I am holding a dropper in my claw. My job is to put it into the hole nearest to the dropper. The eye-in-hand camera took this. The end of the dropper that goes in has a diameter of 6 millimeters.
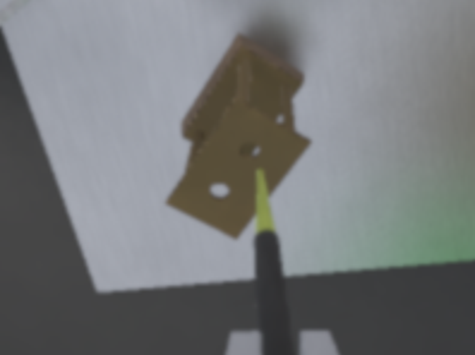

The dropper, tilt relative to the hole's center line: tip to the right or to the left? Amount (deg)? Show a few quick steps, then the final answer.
Tip at [260, 169]
50 mm back along its center line: [266, 235]
If it were straight, that would be at [258, 266]
The difference has a component of 6.1 px to the right
At about 3.68 px/mm, that's 6.1 / 3.68 = 1.7 mm
Its back end leans asin(1.7 / 50) = 2° that way, so its tip points to the left
So: Left, 2°
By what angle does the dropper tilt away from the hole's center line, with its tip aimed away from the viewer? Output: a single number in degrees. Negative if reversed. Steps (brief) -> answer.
If it were straight, the dropper would be seen about 32° from end-on
It's seen about 21° from end-on
Its back end leans 32 - 21 = 11° toward the viewer, so its tip points away from the viewer
So: 11
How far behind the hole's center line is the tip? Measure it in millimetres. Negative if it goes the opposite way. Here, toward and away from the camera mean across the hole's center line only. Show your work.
Tip at [260, 169], hole at [249, 150]
Gap along the axis ≈ 5.9 mm
Pushed straight in, it lands at [260, 160]
Its miss has a component of 9.5 px away from the viewer
Scale that way ≈ 2.39 px/mm
Offset = 9.5 / 2.39 = 4.0 mm
So: 4.0
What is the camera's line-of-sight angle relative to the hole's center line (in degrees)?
30°
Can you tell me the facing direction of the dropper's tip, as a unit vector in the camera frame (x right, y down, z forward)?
[-0.01, -0.26, 0.97]
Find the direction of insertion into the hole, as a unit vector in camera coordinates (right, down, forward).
[0.03, -0.44, 0.90]
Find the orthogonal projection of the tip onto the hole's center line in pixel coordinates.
[248, 159]
